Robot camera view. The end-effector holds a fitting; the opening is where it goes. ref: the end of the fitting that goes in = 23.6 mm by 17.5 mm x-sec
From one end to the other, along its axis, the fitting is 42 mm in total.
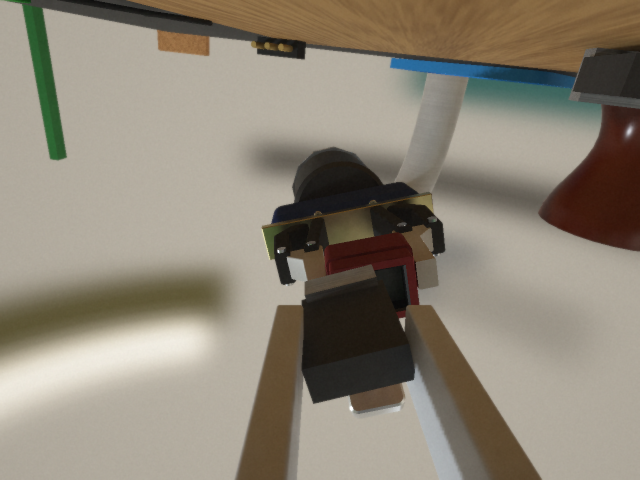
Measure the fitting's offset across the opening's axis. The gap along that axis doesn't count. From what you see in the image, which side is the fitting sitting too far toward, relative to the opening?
The left

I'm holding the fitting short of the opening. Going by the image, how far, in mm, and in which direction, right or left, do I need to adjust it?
12 mm, right

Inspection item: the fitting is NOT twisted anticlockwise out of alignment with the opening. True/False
False

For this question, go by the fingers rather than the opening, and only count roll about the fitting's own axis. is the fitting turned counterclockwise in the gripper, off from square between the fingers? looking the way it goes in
yes

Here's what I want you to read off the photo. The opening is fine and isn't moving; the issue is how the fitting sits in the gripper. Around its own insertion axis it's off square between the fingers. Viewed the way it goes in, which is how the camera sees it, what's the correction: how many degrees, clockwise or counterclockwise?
15 degrees clockwise

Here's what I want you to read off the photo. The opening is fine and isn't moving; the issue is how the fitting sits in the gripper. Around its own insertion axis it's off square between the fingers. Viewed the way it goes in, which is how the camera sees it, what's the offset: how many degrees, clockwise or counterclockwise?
15 degrees counterclockwise

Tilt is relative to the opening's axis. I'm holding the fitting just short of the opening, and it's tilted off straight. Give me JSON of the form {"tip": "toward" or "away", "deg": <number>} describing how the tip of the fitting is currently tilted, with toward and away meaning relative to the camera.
{"tip": "toward", "deg": 3}

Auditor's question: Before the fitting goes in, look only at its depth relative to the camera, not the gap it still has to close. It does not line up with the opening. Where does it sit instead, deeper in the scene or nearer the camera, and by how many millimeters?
Nearer the camera, 9 mm

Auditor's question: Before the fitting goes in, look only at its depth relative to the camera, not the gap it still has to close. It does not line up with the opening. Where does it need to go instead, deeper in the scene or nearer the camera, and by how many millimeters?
Deeper in the scene, 9 mm
